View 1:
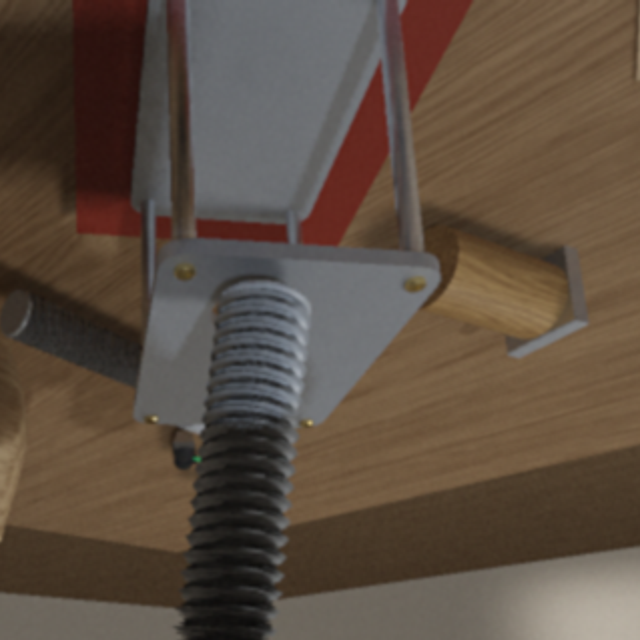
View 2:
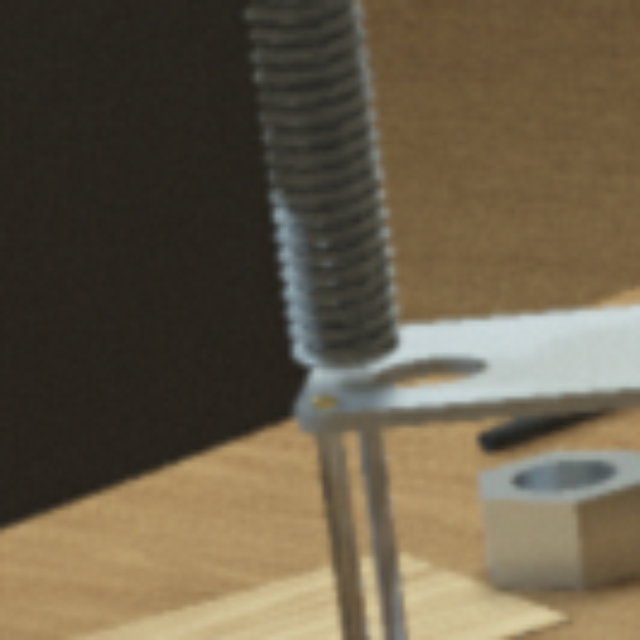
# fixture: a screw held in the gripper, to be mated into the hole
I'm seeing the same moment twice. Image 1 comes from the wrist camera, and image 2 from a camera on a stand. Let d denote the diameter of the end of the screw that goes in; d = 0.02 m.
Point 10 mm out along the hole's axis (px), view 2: (423, 315)
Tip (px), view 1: (265, 303)
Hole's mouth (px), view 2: (430, 371)
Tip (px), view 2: (348, 350)
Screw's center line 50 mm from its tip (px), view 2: (313, 73)
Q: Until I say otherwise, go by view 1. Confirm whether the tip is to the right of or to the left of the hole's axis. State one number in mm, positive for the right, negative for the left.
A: 2.2
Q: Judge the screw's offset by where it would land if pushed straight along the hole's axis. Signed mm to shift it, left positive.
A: 2.2 mm
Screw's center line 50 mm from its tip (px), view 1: (236, 536)
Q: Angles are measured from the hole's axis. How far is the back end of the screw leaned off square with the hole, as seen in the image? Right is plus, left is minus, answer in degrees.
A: -9°
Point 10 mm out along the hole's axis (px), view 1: (257, 355)
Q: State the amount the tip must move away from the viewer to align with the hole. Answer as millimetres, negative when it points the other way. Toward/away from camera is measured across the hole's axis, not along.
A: 14.0
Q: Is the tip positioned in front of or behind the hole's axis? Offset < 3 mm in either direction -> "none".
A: In front
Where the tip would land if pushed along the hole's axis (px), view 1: (263, 281)
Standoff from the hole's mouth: 5.3 mm
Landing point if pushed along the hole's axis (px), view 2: (351, 379)
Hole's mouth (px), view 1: (255, 315)
